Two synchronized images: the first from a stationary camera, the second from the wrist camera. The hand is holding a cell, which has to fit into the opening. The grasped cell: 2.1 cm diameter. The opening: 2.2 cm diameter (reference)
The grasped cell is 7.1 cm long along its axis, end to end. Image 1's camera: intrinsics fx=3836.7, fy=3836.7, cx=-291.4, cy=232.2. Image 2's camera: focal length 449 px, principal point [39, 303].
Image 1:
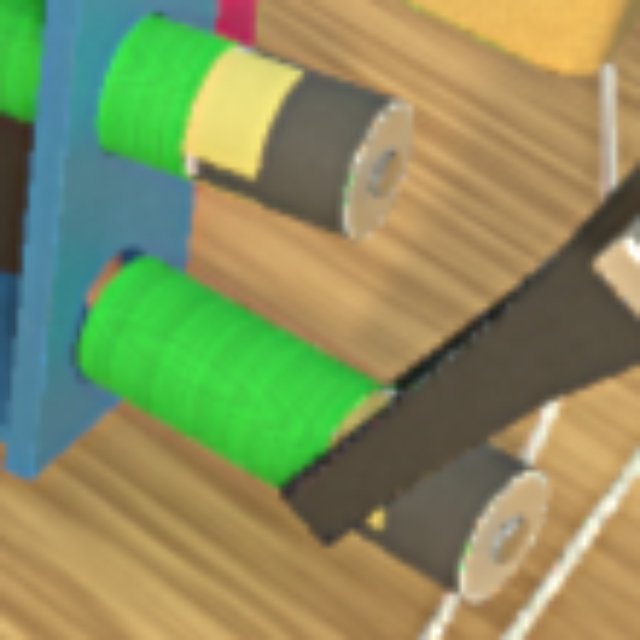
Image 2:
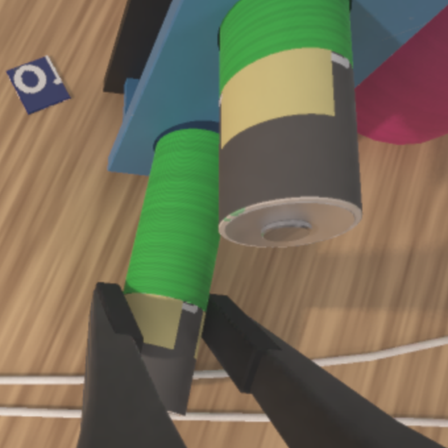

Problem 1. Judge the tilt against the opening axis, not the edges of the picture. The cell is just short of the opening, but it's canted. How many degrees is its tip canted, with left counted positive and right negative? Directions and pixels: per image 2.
-9°

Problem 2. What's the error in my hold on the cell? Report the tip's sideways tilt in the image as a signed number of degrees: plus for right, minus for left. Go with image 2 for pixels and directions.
9°
